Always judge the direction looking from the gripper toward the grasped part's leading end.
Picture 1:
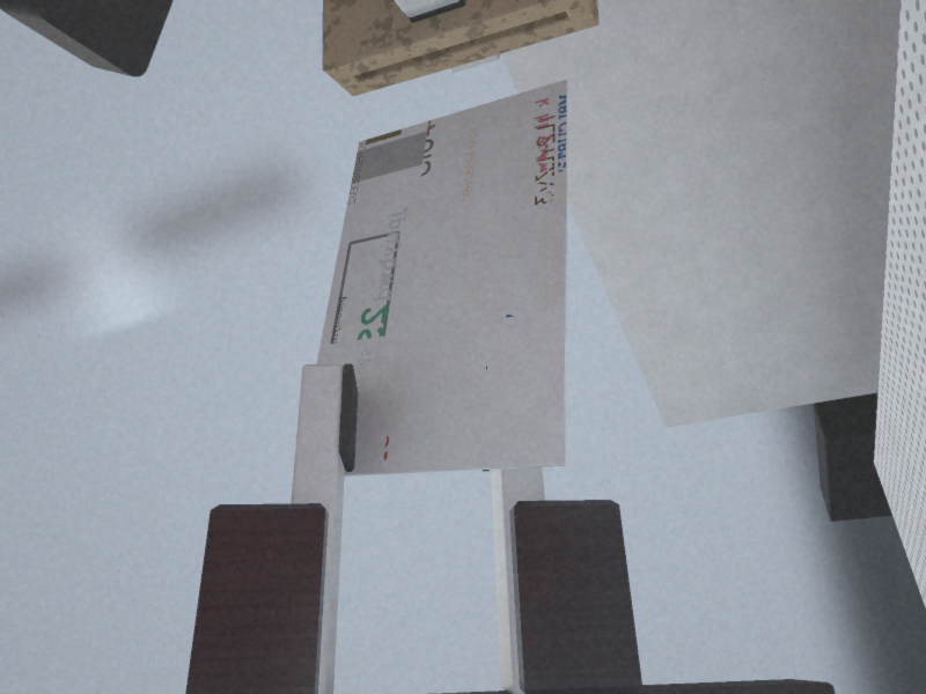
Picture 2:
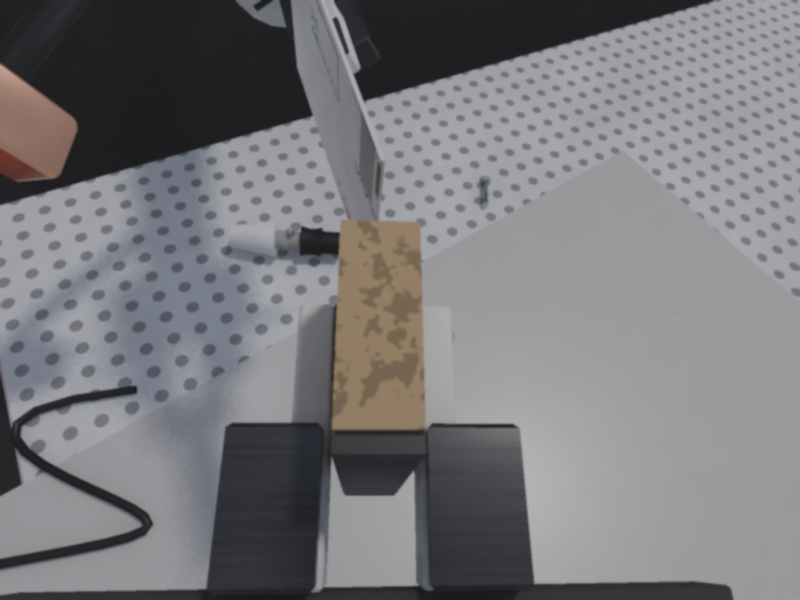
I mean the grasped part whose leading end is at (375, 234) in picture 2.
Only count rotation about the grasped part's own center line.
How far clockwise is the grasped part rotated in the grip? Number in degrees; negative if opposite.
-30

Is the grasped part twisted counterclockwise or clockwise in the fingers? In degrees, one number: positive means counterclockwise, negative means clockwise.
30
